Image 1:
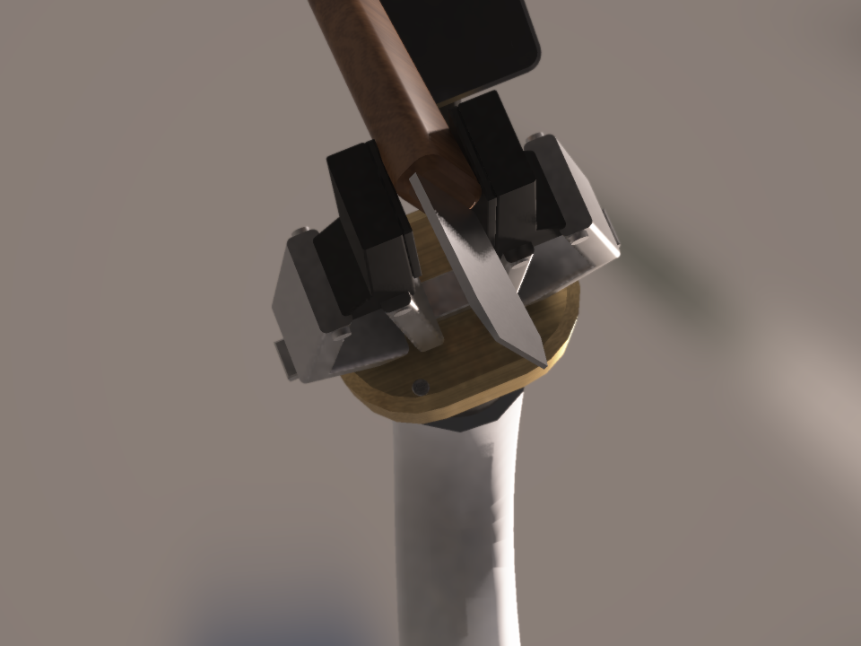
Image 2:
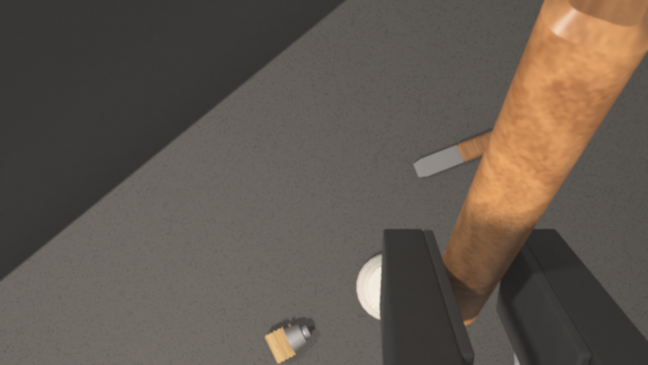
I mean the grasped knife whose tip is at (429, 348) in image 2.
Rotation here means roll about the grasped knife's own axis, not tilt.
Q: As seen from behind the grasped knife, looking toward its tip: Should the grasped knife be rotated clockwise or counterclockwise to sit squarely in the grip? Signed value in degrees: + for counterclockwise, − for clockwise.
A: 30
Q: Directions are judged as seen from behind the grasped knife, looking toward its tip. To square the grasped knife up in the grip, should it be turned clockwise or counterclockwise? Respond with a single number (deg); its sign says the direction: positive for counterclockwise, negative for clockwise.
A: 30
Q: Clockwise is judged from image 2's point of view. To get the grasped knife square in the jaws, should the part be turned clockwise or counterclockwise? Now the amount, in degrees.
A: Counterclockwise, 30°
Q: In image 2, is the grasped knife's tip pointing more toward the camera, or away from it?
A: Away
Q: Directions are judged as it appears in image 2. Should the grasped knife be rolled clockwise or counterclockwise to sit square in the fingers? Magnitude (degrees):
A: Counterclockwise, 30°
